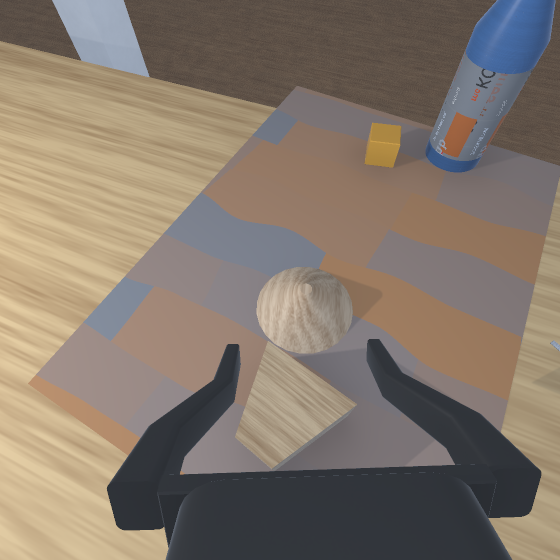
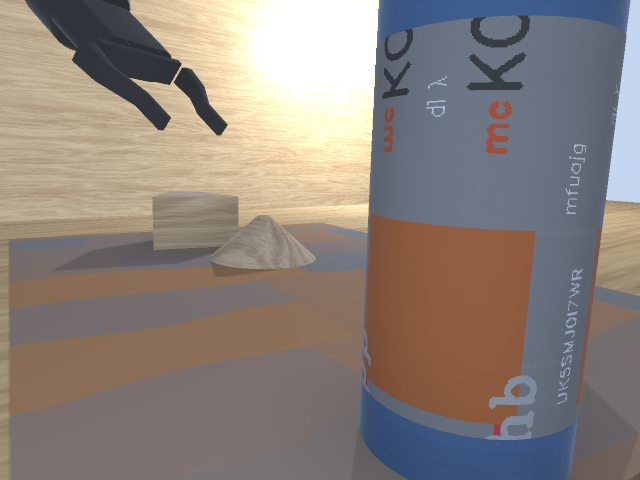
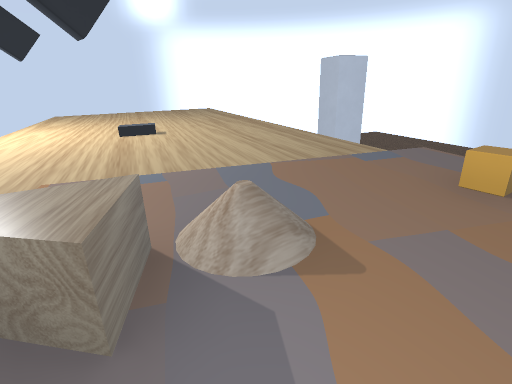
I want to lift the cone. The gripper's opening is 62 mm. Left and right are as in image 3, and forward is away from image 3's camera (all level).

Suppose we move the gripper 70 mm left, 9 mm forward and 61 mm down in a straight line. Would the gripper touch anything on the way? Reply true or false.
true
